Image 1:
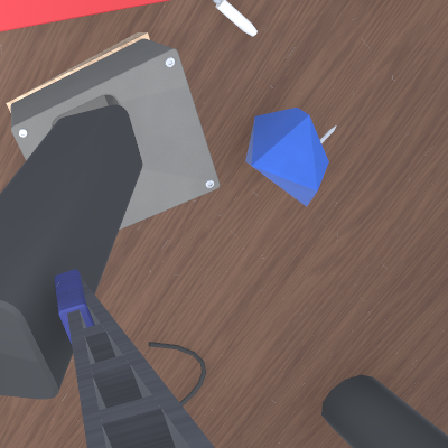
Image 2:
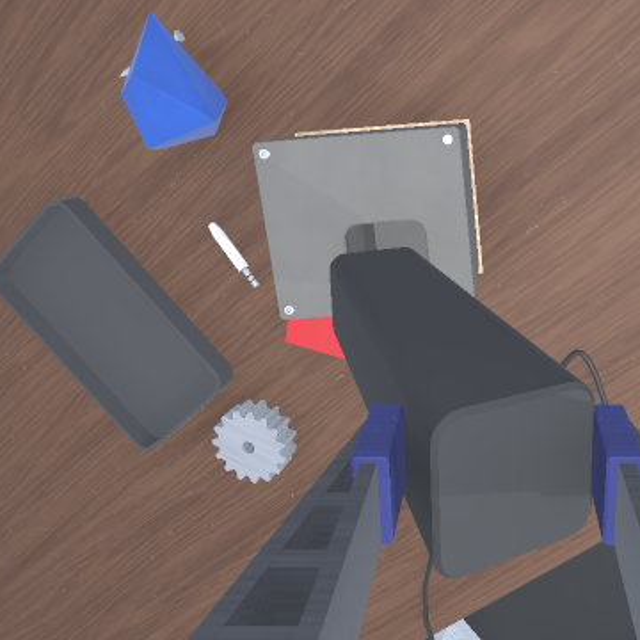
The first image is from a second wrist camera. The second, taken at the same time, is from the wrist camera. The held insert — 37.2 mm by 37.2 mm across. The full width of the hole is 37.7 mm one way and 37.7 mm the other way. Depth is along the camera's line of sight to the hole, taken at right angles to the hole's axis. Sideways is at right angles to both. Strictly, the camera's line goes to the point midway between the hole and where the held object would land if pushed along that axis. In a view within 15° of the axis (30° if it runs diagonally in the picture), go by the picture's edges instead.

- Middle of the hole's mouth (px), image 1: [93, 137]
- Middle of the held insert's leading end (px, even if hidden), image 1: [98, 145]
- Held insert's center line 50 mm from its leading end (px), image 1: [69, 198]
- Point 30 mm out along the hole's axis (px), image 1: [103, 154]
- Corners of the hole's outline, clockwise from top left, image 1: [48, 122], [113, 90], [137, 152], [75, 180]
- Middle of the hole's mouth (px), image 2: [387, 261]
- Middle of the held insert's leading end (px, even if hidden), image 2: [376, 292]
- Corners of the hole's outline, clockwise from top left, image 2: [342, 226], [423, 219], [431, 296], [353, 302]
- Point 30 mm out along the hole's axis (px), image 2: [373, 281]
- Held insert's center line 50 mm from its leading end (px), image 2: [408, 334]
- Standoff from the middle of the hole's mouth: 29 mm
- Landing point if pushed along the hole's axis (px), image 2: [389, 272]
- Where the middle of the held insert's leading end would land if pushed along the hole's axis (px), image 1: [89, 129]
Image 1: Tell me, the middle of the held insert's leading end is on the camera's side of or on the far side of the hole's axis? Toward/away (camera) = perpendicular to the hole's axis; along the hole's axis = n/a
Camera's side
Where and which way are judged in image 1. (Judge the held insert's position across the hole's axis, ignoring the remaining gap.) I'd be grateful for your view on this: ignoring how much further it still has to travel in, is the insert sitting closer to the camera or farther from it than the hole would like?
closer
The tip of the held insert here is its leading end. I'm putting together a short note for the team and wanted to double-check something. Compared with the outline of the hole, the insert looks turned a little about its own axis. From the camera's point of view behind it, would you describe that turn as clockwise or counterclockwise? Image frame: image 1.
Clockwise
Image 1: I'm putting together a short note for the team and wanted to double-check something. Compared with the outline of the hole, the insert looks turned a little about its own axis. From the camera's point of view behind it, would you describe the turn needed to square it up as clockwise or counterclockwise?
Counterclockwise
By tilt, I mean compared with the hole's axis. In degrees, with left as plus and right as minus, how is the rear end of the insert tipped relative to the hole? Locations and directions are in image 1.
+25°
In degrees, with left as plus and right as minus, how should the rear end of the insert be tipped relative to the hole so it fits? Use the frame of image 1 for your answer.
-25°
